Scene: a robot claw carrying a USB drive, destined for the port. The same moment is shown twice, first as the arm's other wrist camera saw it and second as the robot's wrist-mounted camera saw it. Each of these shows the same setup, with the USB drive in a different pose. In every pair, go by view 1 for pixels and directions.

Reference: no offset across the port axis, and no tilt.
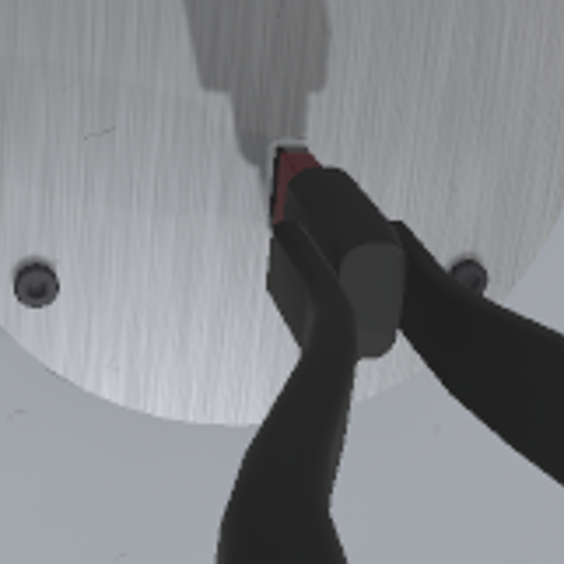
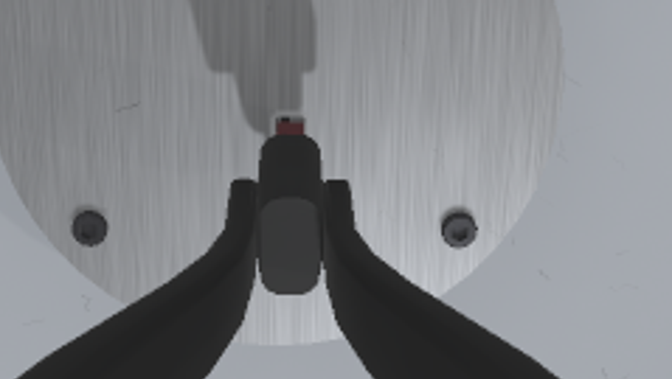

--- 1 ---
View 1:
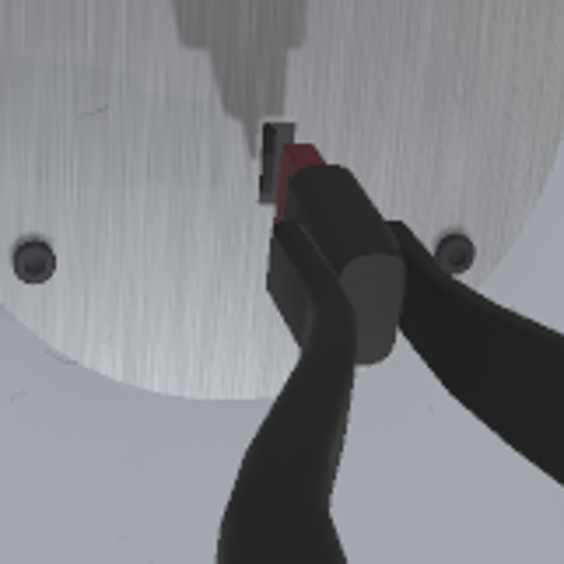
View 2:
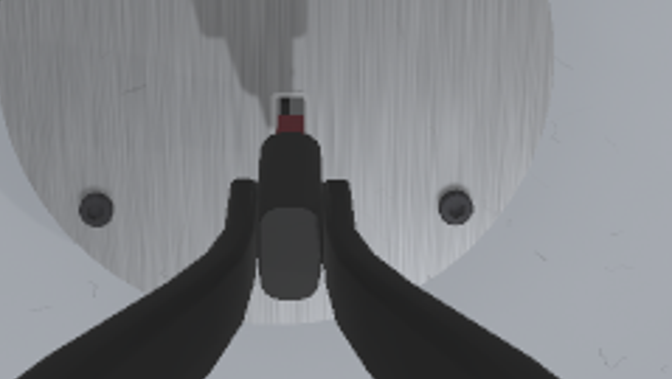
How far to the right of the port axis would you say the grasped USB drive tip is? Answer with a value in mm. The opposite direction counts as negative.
0.0
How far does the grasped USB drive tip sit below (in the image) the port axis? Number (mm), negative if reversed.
0.0
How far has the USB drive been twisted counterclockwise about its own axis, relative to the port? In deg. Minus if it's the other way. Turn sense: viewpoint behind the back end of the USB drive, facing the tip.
-1
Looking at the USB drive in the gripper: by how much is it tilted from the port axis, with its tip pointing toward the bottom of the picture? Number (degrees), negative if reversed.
-6
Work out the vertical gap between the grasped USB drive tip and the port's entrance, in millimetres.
9.2 mm

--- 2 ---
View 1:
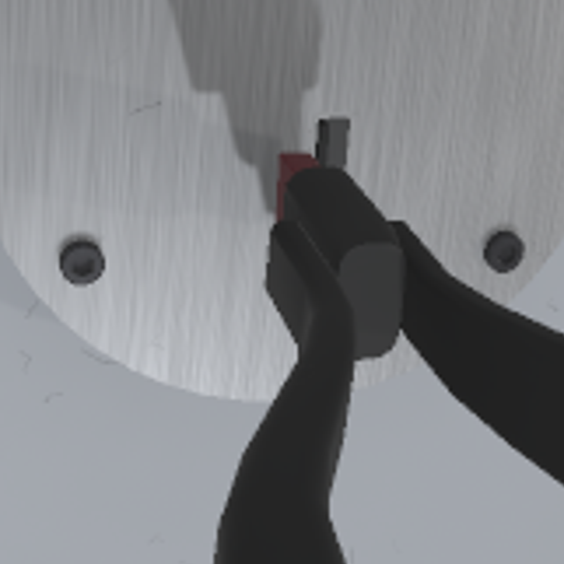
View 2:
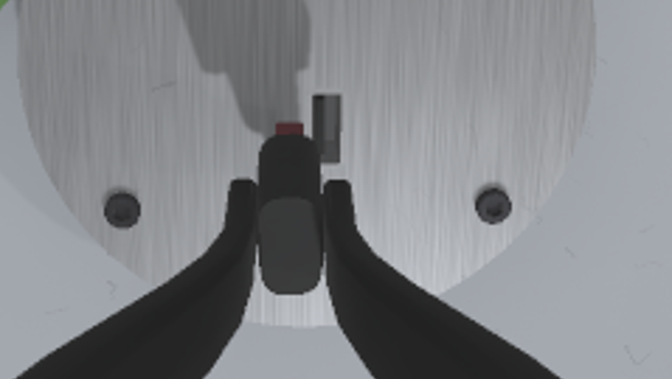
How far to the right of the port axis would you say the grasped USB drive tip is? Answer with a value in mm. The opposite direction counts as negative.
-6.1
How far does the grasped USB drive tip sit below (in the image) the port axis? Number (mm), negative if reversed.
3.8
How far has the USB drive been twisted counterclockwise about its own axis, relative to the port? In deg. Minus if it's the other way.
2
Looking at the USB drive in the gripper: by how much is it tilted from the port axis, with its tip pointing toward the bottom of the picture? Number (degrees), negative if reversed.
0
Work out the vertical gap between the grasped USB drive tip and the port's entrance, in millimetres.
2.7 mm
